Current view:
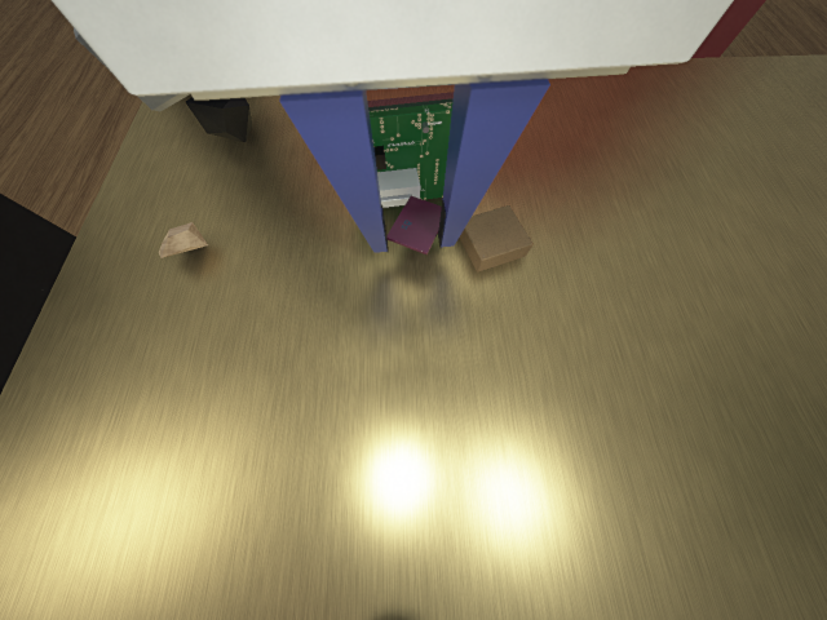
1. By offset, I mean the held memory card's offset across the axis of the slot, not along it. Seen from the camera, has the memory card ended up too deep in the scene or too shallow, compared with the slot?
Too deep

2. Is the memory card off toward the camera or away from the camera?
away from the camera

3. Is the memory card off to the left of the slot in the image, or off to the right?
It's off to the right.

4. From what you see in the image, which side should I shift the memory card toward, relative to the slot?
The left

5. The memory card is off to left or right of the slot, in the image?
Right

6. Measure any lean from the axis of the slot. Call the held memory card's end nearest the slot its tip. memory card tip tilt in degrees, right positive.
33
